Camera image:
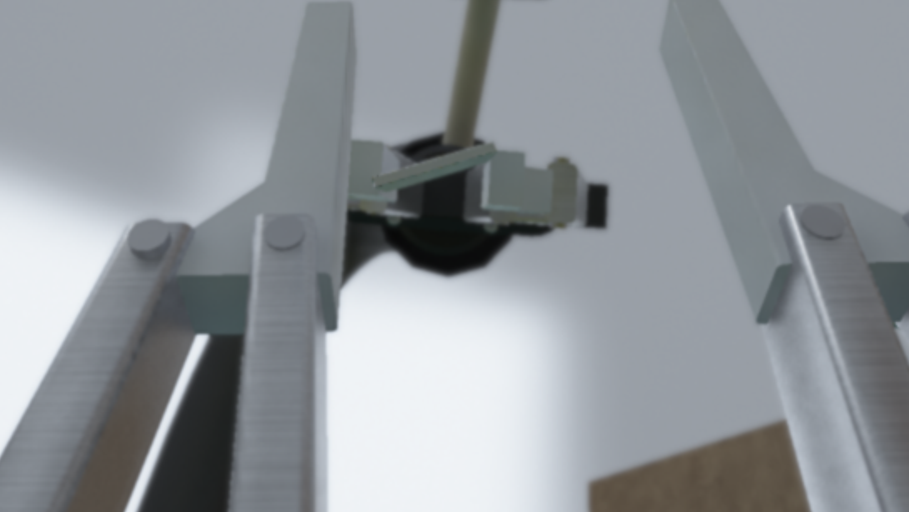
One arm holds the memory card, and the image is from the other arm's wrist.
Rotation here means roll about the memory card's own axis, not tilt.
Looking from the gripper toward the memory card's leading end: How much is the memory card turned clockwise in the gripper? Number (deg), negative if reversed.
21
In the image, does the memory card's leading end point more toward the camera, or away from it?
Toward
